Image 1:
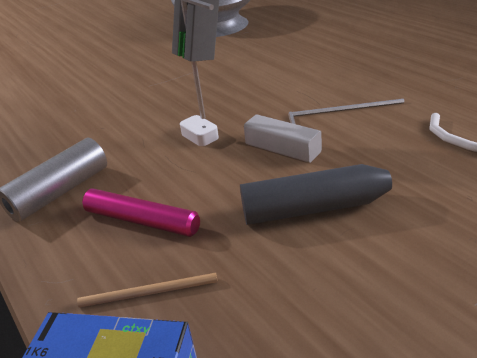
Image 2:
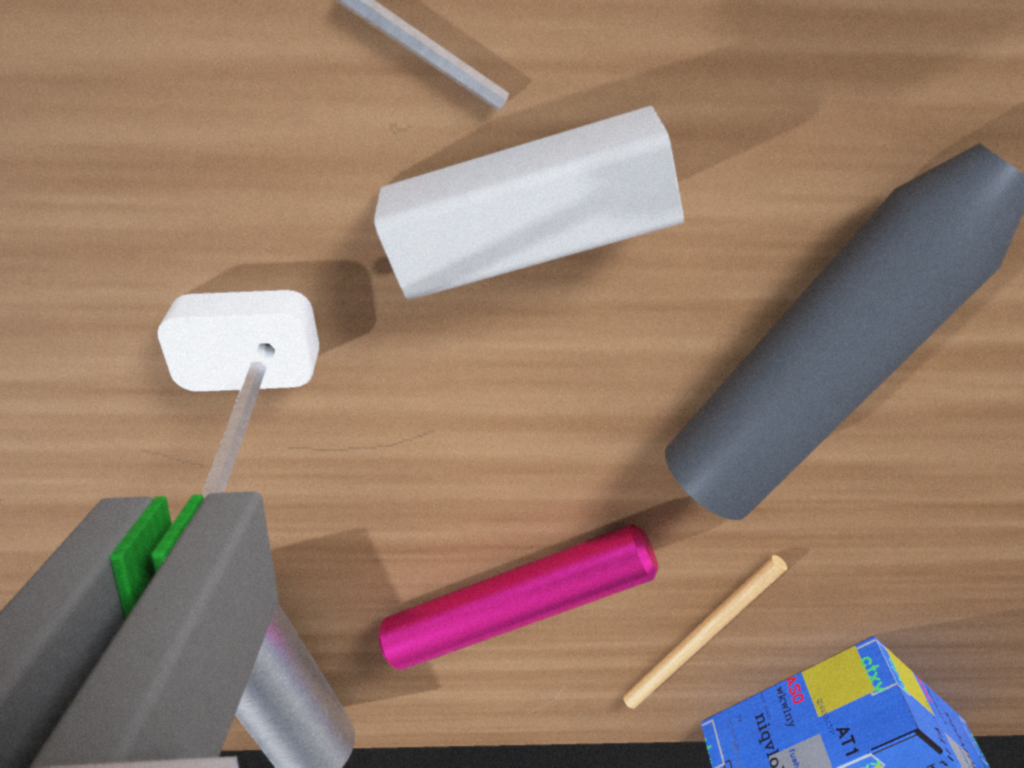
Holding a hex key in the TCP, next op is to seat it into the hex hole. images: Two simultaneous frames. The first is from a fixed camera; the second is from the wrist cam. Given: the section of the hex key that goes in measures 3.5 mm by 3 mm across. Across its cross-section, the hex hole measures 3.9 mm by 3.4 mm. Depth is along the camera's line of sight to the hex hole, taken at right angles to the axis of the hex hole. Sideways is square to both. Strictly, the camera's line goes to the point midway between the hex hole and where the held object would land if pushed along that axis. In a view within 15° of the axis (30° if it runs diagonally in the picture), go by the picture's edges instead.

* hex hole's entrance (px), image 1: (203, 126)
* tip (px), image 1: (203, 118)
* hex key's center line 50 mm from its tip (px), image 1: (191, 49)
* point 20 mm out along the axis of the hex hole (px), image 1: (199, 101)
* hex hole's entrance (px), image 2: (266, 350)
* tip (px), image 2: (258, 367)
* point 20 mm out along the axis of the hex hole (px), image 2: (243, 414)
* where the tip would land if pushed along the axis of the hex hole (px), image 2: (265, 347)
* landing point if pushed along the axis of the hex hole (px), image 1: (204, 126)

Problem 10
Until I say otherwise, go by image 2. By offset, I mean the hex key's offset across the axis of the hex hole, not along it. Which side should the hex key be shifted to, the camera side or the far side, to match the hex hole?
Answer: The far side, 0.7 mm.

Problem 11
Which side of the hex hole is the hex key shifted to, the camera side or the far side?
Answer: The camera side, 0.7 mm.
